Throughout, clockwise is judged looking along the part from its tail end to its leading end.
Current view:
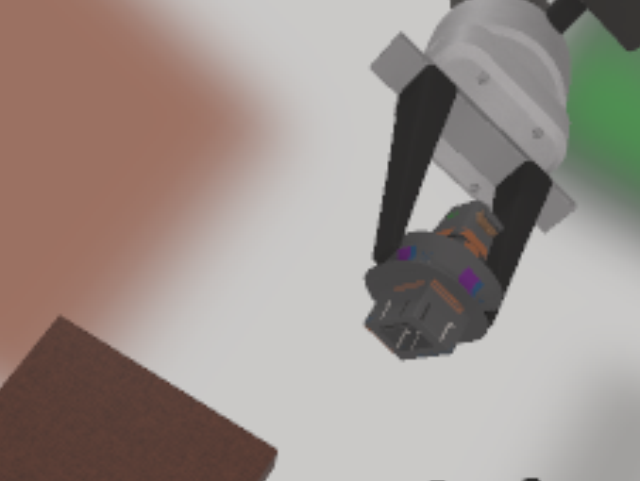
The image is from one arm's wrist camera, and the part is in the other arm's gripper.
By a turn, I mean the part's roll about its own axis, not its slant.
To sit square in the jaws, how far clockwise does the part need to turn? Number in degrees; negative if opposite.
+10
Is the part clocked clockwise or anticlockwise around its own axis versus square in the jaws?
anticlockwise
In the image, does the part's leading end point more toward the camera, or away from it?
toward
